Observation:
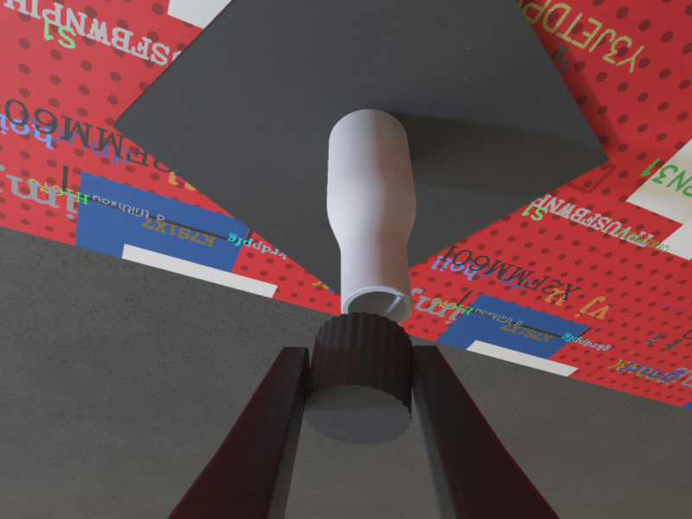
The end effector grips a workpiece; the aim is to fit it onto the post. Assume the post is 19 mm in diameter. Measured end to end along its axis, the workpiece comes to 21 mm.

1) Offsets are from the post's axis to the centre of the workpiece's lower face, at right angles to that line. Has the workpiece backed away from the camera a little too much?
Yes
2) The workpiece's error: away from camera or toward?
Away from the camera.
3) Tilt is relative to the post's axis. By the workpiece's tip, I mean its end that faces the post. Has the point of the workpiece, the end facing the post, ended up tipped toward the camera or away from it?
Away from it
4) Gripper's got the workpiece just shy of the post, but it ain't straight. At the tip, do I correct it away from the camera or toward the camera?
Toward
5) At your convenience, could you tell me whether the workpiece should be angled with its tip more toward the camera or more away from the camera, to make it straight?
Toward
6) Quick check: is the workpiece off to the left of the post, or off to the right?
It's off to the left.
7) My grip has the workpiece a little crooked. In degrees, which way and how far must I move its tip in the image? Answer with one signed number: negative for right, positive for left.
6°
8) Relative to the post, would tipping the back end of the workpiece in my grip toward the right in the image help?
Yes
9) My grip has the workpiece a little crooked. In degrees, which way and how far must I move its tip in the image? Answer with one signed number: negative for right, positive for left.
6°
